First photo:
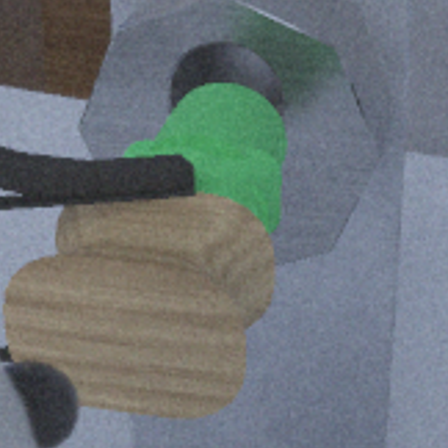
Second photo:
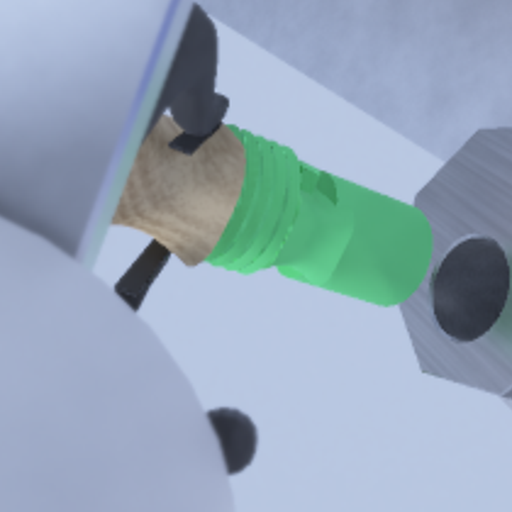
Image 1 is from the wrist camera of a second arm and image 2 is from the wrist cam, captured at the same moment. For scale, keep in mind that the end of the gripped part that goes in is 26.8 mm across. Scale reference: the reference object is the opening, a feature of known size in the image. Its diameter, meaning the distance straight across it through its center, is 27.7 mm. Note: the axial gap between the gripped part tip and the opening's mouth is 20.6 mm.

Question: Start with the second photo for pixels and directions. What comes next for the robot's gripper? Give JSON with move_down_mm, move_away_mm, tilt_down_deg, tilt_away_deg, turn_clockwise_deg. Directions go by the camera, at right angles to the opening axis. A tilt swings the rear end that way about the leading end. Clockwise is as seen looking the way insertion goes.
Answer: {"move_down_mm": 1.7, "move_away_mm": -5.7, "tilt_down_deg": 0, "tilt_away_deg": -3, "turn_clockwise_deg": 0}
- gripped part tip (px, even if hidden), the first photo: (228, 137)
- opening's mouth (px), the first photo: (224, 99)
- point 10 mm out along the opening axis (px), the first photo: (214, 116)
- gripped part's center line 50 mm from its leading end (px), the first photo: (173, 242)
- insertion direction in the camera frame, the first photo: [0.26, -0.28, 0.92]
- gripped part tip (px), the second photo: (399, 256)
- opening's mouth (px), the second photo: (467, 286)
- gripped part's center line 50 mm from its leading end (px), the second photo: (230, 197)
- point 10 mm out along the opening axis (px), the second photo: (440, 277)
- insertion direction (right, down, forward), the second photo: [0.77, 0.33, 0.55]
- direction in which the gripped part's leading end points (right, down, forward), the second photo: [0.79, 0.33, 0.51]
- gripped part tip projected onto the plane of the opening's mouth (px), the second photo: (454, 275)
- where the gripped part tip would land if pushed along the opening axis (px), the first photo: (249, 102)

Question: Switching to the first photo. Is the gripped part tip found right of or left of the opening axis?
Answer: right

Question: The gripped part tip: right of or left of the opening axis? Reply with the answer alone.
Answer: right
